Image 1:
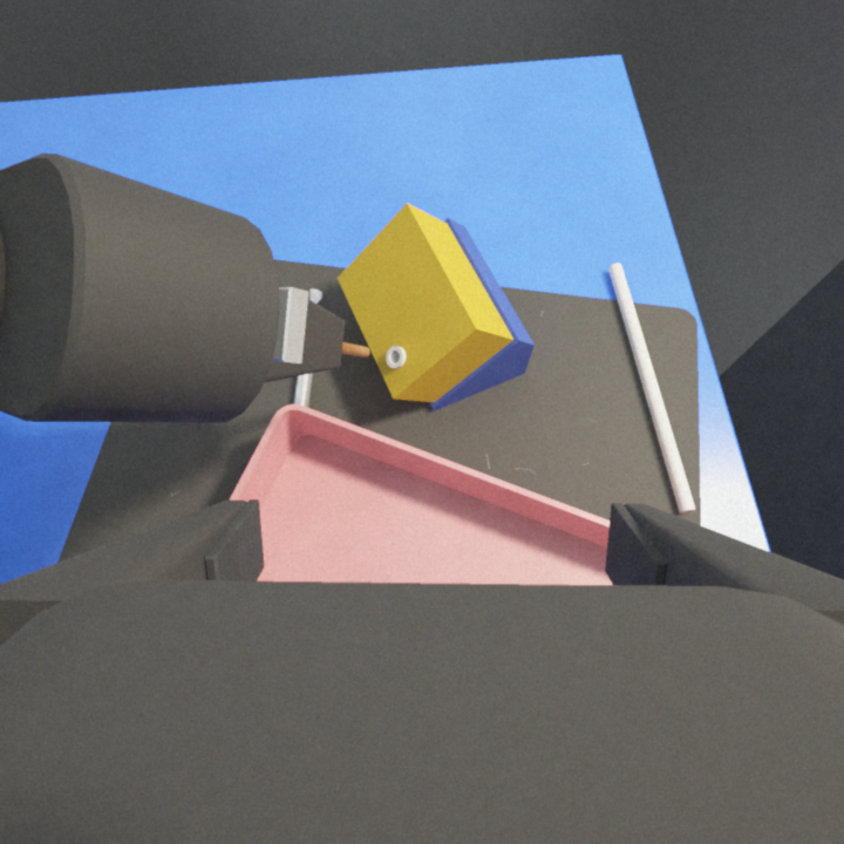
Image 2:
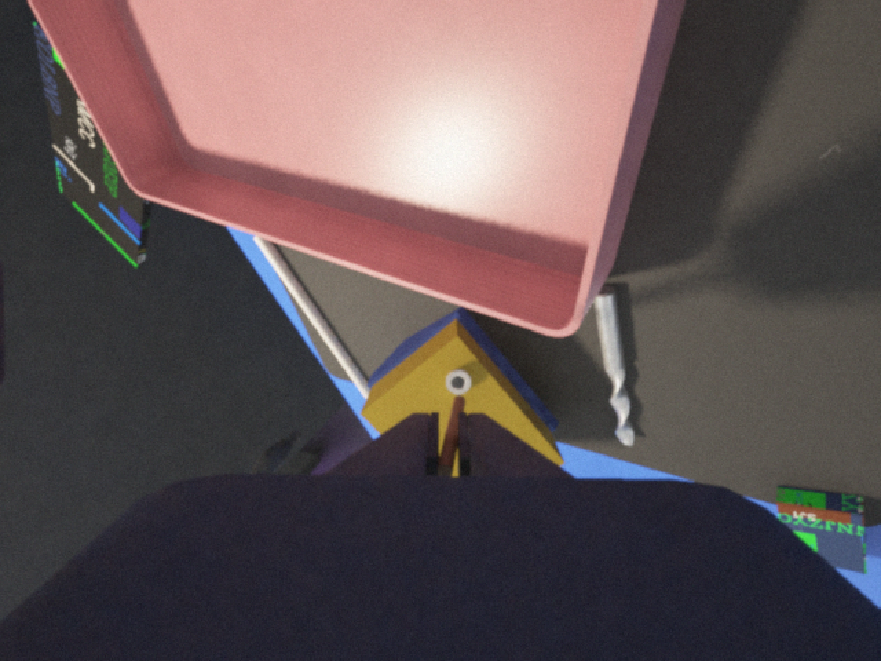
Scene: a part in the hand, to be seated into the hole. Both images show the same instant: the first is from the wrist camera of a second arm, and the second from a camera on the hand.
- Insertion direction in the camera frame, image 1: [0.61, 0.03, 0.79]
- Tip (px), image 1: (365, 352)
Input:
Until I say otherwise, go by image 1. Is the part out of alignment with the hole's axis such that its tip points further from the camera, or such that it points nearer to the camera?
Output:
Further
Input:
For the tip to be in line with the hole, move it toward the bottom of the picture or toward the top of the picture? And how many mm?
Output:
Up, 0.1 mm
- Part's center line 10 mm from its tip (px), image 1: (351, 349)
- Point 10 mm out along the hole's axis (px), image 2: (458, 392)
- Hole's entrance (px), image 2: (458, 382)
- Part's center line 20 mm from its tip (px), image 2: (454, 426)
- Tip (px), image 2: (459, 401)
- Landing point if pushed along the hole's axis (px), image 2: (458, 382)
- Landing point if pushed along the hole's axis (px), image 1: (394, 357)
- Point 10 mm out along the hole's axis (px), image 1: (379, 354)
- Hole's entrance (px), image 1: (394, 357)
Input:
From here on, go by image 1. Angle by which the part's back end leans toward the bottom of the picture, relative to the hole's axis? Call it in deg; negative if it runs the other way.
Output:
-1
